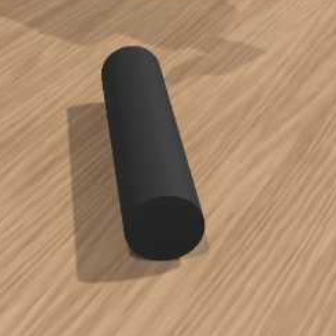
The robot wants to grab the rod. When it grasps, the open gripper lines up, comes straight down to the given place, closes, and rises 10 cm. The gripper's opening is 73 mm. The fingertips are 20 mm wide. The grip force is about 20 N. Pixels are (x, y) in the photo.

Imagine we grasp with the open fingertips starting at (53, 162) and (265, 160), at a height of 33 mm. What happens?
The fingers miss it, and close on air.
